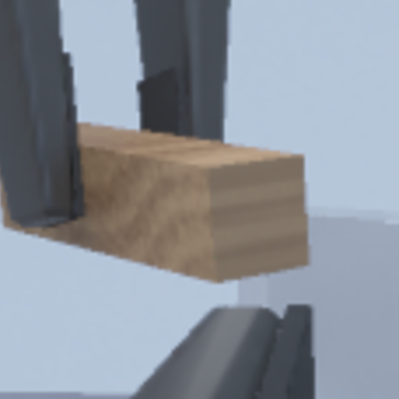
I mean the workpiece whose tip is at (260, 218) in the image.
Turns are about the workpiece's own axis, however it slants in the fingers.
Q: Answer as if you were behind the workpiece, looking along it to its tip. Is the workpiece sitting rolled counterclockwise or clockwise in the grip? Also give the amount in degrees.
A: 9° clockwise
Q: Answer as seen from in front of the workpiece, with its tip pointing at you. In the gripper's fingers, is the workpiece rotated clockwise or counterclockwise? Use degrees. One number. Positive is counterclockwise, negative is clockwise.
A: 9
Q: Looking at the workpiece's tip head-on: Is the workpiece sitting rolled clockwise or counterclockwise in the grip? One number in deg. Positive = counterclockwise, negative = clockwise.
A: 9
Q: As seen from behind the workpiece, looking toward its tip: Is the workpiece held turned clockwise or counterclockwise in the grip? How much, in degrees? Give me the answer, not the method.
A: 9° clockwise
